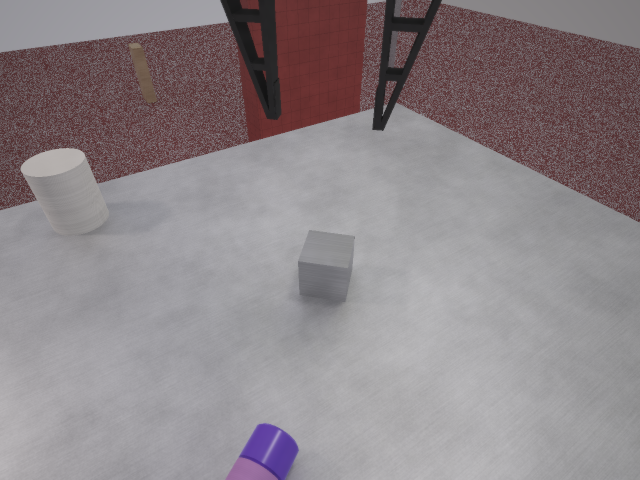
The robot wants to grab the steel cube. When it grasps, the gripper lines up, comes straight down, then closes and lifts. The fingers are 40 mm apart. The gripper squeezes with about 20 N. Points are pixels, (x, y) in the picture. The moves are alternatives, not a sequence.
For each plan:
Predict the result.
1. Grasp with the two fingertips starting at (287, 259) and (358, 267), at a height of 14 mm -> It's held firmly, and lifts cleanly.
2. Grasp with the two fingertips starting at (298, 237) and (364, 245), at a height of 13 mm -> The fingers miss it, and close on air.
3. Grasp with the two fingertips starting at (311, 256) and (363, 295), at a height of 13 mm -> A finger hits the steel cube on the way in.
